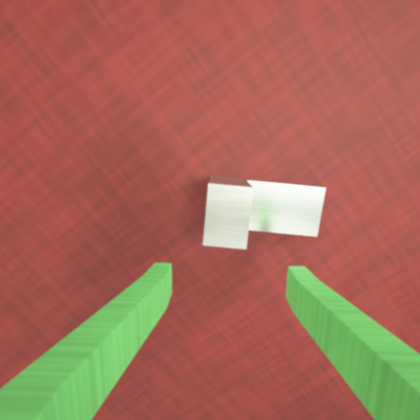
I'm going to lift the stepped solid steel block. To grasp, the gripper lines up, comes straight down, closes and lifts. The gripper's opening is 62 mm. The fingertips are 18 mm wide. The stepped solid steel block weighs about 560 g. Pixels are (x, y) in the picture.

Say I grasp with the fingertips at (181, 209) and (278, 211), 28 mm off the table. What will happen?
It's held firmly, and lifts cleanly.
